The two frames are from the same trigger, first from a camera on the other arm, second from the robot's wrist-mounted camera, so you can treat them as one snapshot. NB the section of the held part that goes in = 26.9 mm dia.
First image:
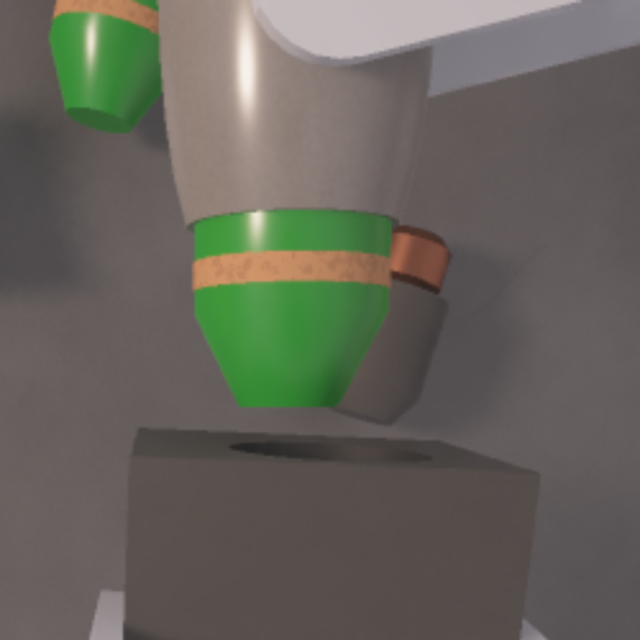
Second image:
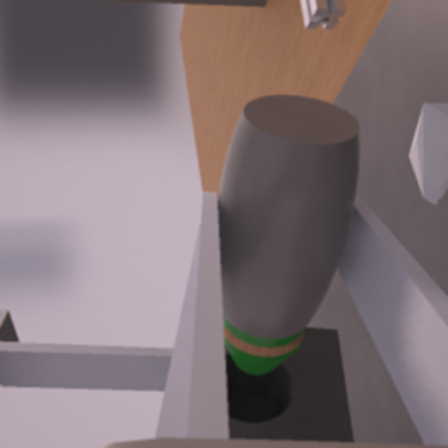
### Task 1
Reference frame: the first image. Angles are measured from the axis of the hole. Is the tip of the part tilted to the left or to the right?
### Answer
The tip is tilted to the right.
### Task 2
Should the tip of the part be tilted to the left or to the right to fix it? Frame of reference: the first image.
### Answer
The tip should be tilted to the left.
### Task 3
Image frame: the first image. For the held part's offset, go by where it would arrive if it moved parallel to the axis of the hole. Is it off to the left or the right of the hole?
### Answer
left
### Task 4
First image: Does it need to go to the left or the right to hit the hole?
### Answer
right
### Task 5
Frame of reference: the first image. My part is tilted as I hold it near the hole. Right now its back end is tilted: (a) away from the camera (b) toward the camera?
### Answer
a
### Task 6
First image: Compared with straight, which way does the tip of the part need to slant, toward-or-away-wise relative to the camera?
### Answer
Away from the camera
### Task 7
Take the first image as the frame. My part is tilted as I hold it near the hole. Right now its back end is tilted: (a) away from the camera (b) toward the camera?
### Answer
a
